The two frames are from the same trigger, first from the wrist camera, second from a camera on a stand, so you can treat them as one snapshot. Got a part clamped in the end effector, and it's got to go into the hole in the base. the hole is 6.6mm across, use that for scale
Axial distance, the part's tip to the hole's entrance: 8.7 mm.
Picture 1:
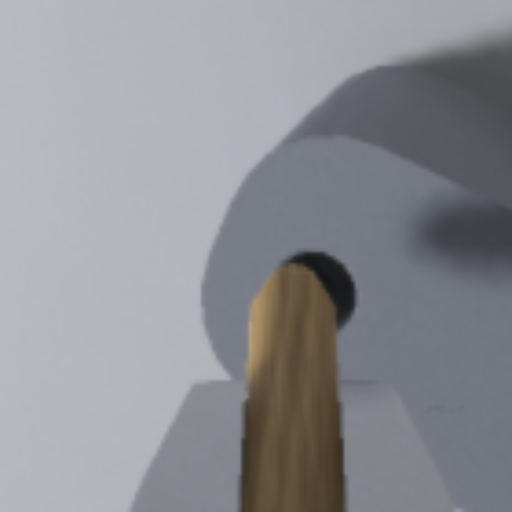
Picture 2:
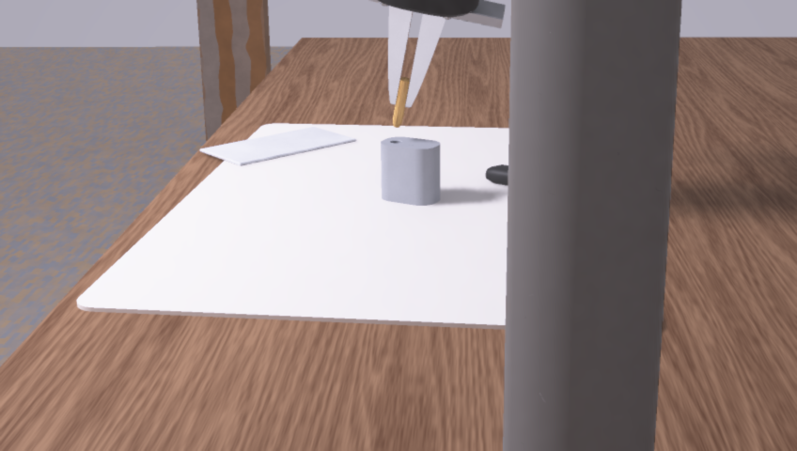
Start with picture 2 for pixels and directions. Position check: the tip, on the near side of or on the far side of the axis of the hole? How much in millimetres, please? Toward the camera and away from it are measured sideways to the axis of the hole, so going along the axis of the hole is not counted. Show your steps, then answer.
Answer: Picture 2: tip at (396, 126), hole at (396, 141)
Picture 1: tip at (292, 288), hole at (314, 295)
Let g be the gap along the axis, d the offset away from picture 2's camera, and s the offset to the right in picture 2
s ≈ 0.4 mm
In picture 2 it looks 9.2 mm out along the axis: 0.97 g + 0.25 d = 9.2
In picture 1 it looks 0.5 mm out along the axis: 0.34 g - 0.74 d - 0.58 s = 0.5
Solving: g = 8.7 mm, d = 3.0 mm
Final answer: 3.0 mm to the far side
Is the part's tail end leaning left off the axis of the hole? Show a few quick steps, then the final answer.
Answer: Tip at (396, 126)
30 mm back along its center line: (405, 81)
If it were straight, that would be at (396, 76)
The difference has a component of 8.9 px right
At about 1.72 px/mm, that's 8.9 / 1.72 = 5.2 mm
Its tail end leans asin(5.2 / 30) = 10° that way, so its tip points left
Final answer: no
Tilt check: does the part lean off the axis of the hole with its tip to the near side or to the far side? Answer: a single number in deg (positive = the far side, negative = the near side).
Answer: 15
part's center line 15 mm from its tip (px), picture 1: (292, 415)
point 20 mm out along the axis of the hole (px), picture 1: (256, 387)
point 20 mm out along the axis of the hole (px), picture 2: (395, 108)
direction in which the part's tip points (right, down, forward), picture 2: [-0.16, 0.82, 0.55]
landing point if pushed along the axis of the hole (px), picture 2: (396, 140)
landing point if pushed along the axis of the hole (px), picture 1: (315, 255)
